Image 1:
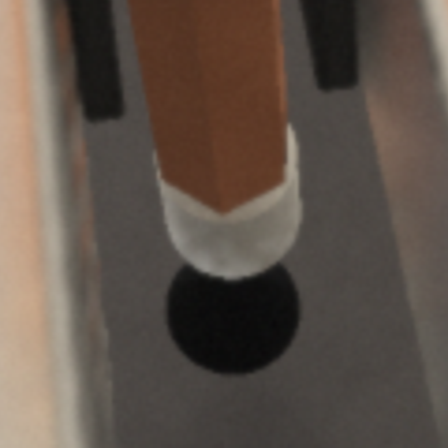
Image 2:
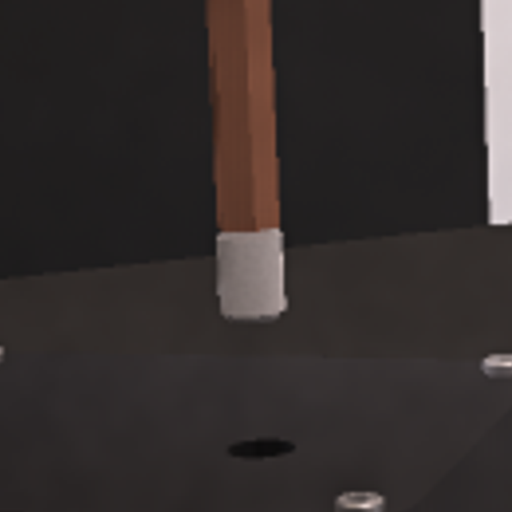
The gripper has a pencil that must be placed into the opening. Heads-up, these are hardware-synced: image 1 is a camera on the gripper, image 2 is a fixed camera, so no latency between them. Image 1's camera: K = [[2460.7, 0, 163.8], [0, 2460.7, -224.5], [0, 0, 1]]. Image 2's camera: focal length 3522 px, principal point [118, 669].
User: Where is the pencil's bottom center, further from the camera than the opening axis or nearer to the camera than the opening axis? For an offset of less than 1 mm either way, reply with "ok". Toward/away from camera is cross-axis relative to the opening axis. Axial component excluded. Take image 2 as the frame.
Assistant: ok

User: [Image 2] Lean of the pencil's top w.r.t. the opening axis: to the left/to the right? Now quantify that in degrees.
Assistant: 1° right

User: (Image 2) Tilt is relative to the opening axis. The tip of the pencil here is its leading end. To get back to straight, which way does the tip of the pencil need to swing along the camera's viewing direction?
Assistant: Away from the camera

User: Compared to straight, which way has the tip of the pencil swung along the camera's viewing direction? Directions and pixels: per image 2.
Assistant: Toward the camera
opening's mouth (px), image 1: [232, 308]
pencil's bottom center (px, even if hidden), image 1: [234, 219]
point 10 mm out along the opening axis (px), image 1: [230, 255]
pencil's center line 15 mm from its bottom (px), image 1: [221, 119]
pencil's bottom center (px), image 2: [253, 318]
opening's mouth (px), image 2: [260, 448]
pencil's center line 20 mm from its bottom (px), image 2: [245, 151]
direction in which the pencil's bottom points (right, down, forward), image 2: [0.06, 0.96, 0.29]
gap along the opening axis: 16.2 mm
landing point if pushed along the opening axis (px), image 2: [260, 449]
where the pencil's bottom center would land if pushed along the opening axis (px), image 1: [237, 307]
